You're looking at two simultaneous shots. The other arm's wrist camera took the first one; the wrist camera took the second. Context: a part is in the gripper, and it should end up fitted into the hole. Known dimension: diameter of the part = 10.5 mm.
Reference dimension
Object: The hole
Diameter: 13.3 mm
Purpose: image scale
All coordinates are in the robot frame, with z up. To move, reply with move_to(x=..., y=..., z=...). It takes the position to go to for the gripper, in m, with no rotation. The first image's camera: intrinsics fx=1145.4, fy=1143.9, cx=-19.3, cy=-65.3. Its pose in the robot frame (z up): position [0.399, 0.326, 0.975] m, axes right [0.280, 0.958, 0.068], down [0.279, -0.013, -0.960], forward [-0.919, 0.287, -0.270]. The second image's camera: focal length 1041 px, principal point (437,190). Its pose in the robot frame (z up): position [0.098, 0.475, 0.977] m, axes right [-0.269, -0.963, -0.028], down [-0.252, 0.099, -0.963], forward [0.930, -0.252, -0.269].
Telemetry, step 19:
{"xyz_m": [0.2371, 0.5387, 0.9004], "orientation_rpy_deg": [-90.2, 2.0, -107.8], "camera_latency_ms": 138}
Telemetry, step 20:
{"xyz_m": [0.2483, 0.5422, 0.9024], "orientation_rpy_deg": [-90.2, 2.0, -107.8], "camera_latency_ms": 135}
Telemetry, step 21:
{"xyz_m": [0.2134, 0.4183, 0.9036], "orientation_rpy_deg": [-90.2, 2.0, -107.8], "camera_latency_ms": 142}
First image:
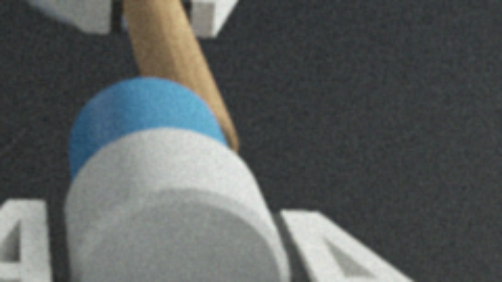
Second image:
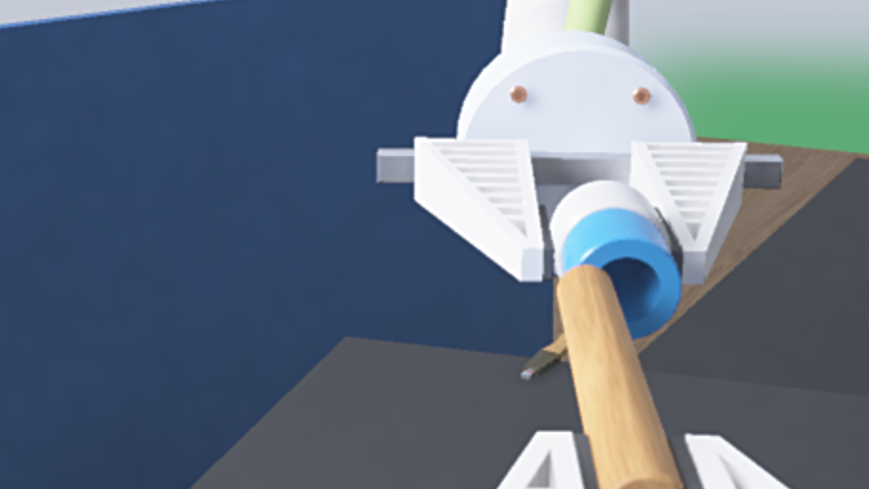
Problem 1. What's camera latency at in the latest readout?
142 ms
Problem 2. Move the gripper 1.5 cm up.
move_to(x=0.2134, y=0.4183, z=0.9186)
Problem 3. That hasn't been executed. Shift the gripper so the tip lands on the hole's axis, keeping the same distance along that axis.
move_to(x=0.2110, y=0.4109, z=0.9033)
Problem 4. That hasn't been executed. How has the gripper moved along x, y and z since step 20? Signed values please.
[-0.0349, -0.1239, 0.0012]
